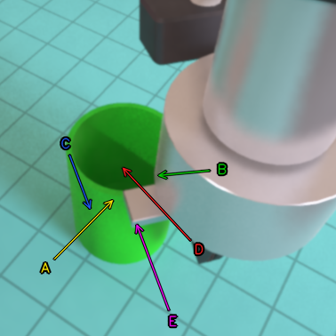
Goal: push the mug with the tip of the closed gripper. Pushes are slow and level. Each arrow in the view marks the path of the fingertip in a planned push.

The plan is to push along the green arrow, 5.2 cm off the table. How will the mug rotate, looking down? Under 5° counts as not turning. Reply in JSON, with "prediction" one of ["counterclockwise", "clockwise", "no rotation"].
{"prediction": "no rotation"}
